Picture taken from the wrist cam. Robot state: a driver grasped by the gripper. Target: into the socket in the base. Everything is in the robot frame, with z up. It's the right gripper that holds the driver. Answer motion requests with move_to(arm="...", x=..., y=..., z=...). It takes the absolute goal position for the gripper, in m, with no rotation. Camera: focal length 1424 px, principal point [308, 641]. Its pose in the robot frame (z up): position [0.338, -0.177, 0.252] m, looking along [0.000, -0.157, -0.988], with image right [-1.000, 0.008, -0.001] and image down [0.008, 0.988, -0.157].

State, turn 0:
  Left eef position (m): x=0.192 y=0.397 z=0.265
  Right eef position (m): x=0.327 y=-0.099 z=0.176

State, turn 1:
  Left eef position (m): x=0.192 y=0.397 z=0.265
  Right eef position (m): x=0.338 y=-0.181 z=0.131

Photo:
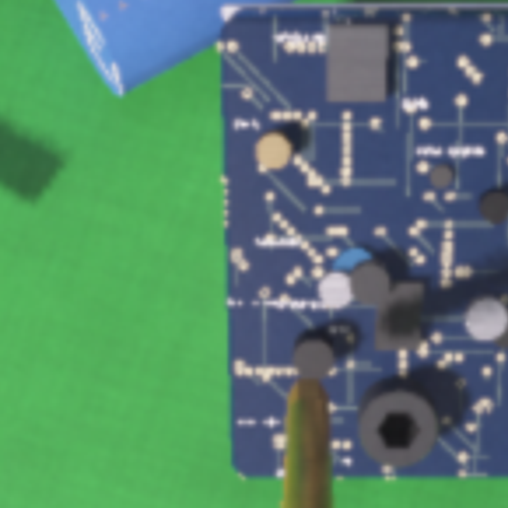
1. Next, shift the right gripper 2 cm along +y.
move_to(arm="right", x=0.338, y=-0.161, z=0.131)
